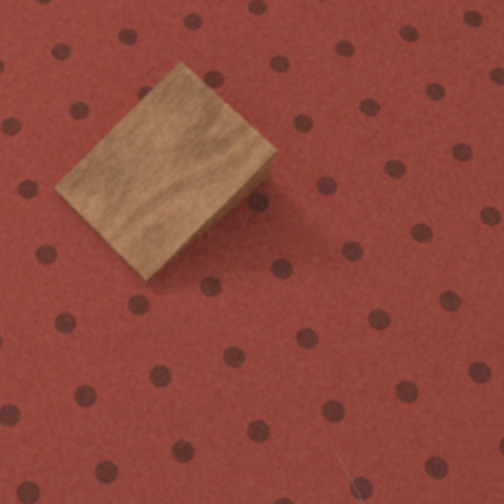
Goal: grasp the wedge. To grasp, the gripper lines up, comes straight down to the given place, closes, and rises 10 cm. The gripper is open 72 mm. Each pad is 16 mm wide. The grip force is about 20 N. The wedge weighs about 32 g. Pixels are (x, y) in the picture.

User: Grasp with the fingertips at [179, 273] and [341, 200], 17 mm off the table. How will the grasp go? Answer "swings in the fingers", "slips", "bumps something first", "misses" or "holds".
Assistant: misses
